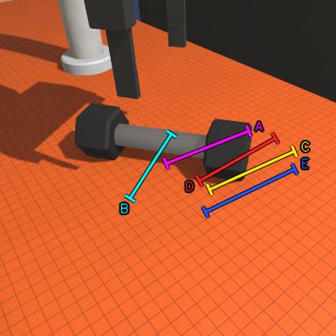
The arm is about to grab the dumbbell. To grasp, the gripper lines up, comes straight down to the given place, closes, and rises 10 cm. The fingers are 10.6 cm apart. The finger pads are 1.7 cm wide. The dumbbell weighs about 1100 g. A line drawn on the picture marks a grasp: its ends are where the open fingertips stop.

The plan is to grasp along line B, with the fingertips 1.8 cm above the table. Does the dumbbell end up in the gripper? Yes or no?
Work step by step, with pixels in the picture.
Open fingertips: [130, 198] and [171, 133]
Way in: clear.
The fingers overlap it by 1.9 cm from their tips.
Width at the pads: 2.3 cm
Once gripped, the pads press on it head-on.
Weight: about 1100 g
Center of mass: [162, 140], 0.1 cm horizontally from the middle of where it's gripped
The pads can hold that.
Answer: Yes
